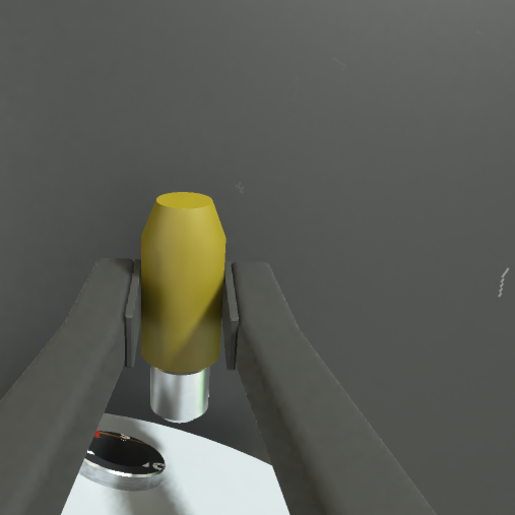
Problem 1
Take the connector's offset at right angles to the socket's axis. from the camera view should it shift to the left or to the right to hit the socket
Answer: to the left
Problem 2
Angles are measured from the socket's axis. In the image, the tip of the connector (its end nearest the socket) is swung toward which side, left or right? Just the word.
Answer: right
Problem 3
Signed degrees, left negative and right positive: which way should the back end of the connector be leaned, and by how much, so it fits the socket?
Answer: +12°
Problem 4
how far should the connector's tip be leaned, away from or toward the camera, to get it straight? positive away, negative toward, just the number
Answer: -17°
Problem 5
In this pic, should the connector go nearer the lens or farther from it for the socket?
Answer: Nearer
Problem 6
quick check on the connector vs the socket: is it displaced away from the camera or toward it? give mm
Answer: away from the camera, 8.2 mm
